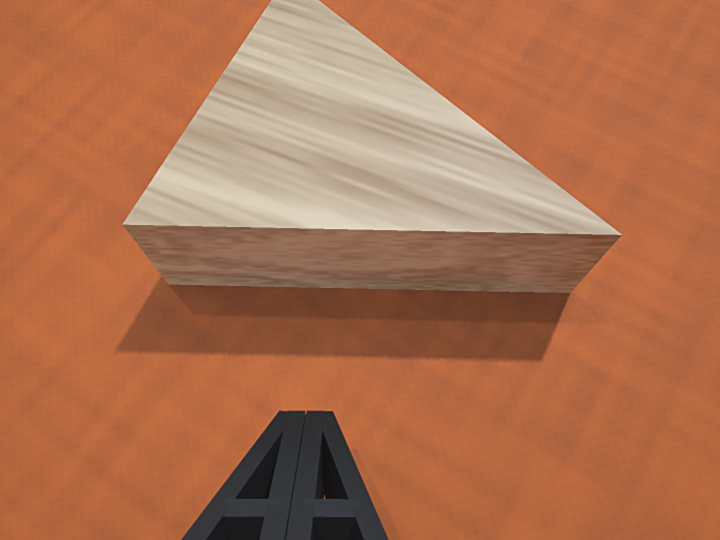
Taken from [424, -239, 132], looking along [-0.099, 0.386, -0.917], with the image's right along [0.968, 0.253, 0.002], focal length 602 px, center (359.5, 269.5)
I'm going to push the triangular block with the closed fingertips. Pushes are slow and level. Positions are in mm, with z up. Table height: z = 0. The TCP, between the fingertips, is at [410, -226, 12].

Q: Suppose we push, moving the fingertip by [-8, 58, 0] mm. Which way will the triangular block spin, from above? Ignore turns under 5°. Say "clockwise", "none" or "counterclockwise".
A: none

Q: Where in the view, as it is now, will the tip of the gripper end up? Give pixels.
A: [346, 181]

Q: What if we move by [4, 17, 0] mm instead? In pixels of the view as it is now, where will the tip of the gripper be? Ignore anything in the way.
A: [352, 362]
